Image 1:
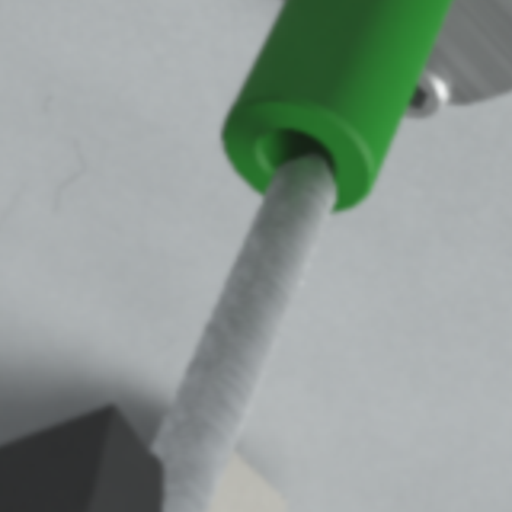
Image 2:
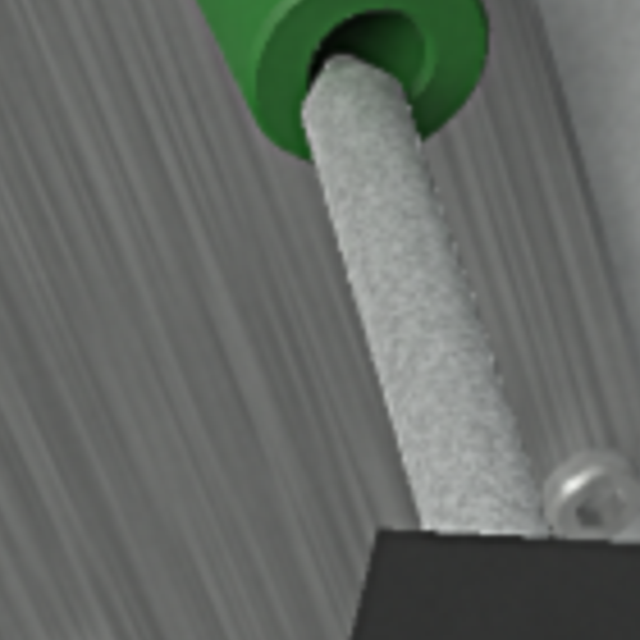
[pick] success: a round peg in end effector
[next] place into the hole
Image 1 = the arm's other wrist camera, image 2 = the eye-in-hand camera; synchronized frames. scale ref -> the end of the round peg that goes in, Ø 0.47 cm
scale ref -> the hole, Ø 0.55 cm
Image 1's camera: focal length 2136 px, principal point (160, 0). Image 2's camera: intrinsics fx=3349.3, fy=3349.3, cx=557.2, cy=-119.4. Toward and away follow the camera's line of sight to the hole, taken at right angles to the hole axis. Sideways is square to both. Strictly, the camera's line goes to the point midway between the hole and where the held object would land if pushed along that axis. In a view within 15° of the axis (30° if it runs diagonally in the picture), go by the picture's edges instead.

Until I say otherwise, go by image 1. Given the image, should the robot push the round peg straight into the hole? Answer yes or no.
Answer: No. Tilt the round peg's rear end 7.1° away from the camera, pivoting on its tip. Shift the round peg 1.4 mm left and 0.8 mm away from the camera. Then slide it straight in.
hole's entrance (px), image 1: (295, 159)
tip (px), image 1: (314, 163)
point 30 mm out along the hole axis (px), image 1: (144, 484)
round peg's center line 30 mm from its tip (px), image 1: (187, 461)
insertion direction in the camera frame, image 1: [0.36, -0.64, 0.68]
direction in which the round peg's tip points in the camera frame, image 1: [0.32, -0.56, 0.77]
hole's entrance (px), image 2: (371, 65)
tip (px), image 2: (341, 68)
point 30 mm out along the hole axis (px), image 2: (603, 492)
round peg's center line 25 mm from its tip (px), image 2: (465, 462)
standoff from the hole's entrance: 0.3 mm
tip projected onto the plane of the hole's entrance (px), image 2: (339, 65)
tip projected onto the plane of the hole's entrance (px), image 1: (315, 160)
